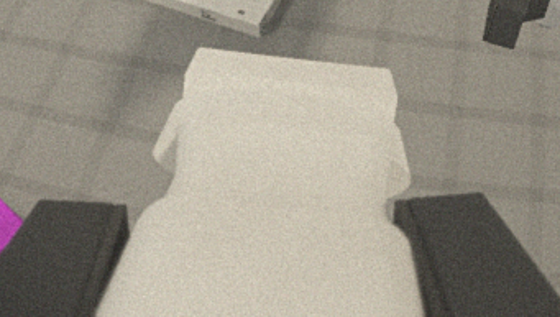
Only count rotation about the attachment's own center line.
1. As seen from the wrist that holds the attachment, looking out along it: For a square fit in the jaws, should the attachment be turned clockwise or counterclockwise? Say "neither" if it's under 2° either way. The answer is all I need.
Counterclockwise
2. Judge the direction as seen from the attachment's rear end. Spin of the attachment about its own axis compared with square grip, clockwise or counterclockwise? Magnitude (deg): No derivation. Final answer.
7° clockwise
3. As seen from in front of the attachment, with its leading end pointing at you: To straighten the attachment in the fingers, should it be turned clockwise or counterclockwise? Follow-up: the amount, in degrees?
7° clockwise
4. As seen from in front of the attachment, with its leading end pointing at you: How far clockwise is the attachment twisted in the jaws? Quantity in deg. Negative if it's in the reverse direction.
-7
